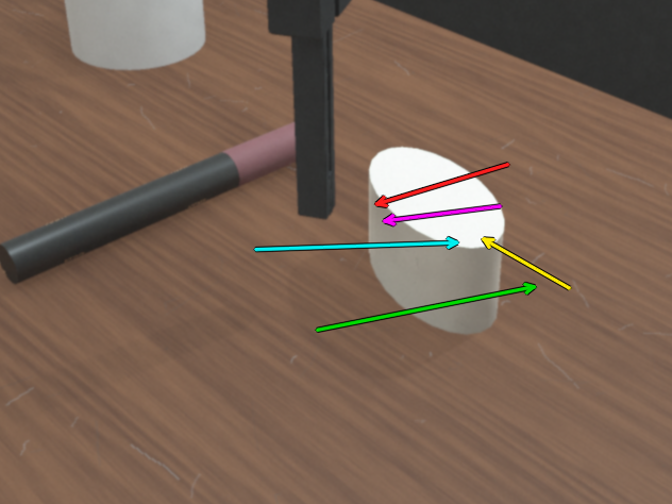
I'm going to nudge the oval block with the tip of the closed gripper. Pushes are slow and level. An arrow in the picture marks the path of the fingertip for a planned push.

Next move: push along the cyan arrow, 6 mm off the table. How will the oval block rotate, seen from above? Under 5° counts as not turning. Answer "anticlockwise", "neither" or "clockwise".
clockwise
